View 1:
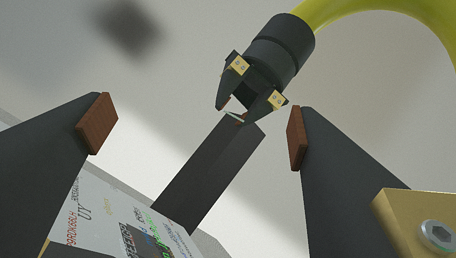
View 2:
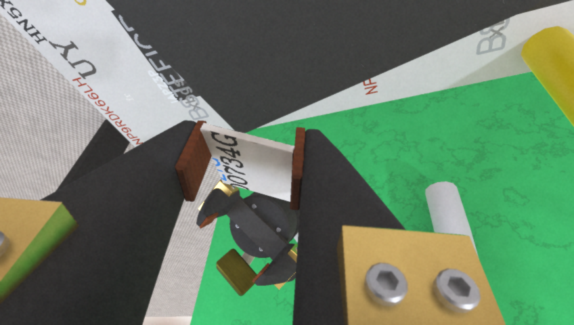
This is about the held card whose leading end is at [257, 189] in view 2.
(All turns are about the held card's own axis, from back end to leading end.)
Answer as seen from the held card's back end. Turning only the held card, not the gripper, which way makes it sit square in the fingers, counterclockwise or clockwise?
Counterclockwise
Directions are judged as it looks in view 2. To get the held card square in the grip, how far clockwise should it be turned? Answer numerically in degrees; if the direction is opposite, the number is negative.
-11.9
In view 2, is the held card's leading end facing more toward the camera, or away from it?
Away
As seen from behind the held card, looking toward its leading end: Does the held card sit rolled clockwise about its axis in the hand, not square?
Yes
